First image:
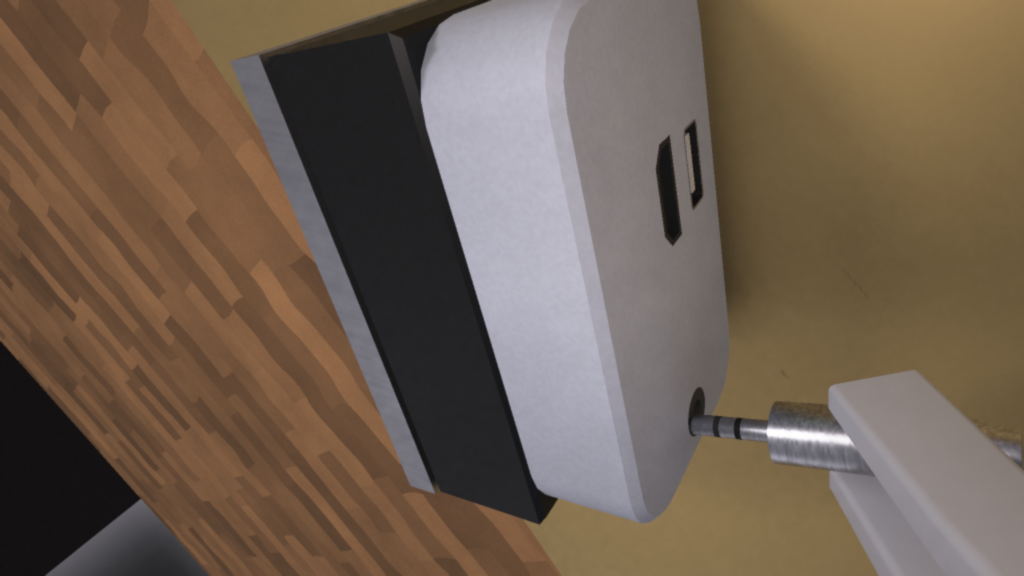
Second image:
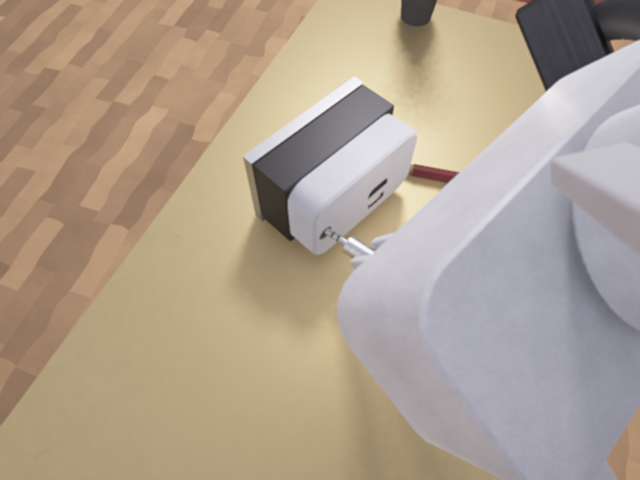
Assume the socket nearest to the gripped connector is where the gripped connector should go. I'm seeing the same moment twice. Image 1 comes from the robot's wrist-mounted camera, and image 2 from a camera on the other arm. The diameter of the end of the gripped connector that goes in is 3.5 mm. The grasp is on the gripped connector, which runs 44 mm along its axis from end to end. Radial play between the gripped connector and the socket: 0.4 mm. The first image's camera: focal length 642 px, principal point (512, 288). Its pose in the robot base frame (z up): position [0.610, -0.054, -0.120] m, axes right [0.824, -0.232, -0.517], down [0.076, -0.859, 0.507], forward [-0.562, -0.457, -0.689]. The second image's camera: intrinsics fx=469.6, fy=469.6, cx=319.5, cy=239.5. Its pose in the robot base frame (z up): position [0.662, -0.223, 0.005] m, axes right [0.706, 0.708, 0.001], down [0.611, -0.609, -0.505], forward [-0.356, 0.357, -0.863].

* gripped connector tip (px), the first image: (692, 424)
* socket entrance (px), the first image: (696, 411)
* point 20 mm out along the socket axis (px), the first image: (821, 435)
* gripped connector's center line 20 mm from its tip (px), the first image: (818, 436)
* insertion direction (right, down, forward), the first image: [-0.82, -0.08, 0.56]
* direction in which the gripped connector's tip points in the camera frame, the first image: [-0.78, 0.04, 0.63]
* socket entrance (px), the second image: (325, 233)
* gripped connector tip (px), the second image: (325, 230)
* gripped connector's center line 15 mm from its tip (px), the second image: (349, 245)
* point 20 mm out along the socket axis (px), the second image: (353, 257)
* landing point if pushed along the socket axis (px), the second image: (325, 229)
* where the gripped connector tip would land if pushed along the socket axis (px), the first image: (690, 423)

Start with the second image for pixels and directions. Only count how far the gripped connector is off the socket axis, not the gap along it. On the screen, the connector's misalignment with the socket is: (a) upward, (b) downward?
(a) upward

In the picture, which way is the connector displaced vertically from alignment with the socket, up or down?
Up

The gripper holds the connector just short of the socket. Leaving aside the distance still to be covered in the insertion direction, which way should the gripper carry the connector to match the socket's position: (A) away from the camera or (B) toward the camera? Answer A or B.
A

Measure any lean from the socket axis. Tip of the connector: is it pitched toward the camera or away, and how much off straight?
Toward, 3°

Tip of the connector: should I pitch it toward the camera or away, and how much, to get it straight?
Away, 3°

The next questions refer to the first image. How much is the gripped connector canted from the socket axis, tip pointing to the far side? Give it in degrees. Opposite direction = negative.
6

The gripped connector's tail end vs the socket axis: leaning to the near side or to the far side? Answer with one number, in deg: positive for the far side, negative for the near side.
-6

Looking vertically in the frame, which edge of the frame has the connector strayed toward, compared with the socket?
The bottom edge
